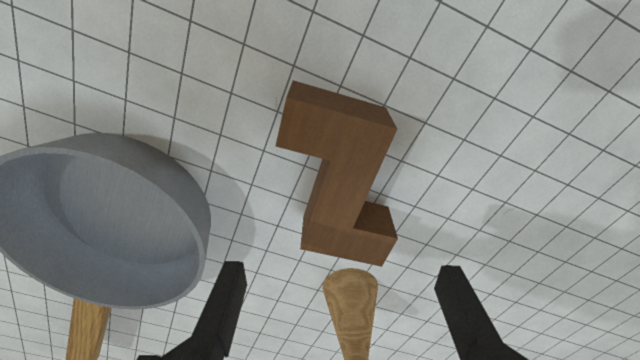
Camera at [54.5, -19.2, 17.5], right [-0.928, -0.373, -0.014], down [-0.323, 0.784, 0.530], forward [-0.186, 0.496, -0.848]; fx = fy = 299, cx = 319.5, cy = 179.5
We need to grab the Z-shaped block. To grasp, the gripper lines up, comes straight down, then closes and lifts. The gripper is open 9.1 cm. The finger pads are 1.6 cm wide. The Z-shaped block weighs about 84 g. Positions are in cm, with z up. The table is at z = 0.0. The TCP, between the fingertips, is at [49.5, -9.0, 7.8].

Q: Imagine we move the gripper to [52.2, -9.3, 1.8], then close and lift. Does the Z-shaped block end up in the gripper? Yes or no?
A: Yes

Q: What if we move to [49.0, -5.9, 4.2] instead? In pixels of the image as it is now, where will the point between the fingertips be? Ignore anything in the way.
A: [325, 261]

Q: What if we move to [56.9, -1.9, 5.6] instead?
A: [180, 286]
